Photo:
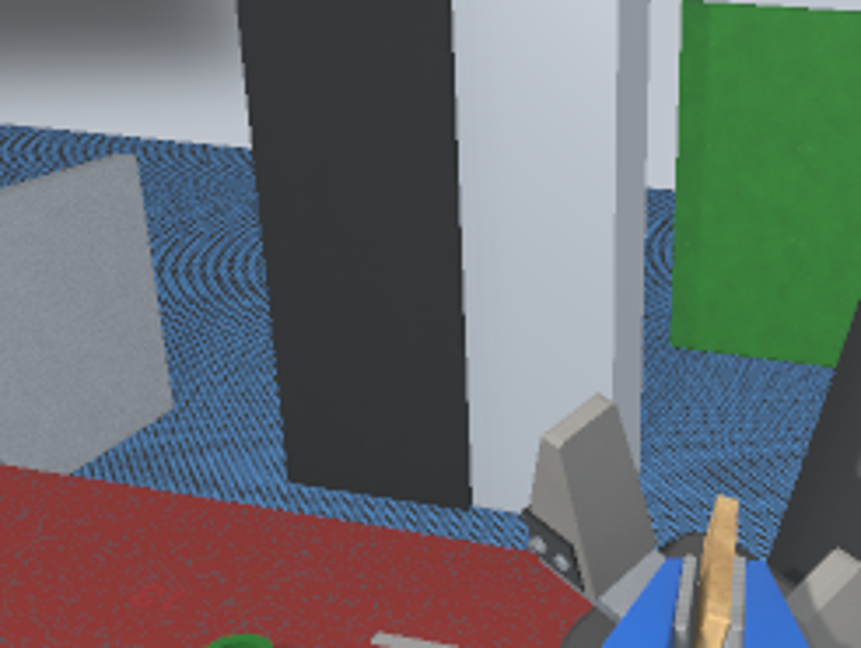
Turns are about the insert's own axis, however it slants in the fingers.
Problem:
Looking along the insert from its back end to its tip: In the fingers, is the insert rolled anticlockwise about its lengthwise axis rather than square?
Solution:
No
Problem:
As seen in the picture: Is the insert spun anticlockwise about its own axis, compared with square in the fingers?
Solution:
No
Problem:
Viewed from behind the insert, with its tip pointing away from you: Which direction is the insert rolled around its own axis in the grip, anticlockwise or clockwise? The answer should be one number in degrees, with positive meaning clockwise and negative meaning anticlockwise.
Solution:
15.3
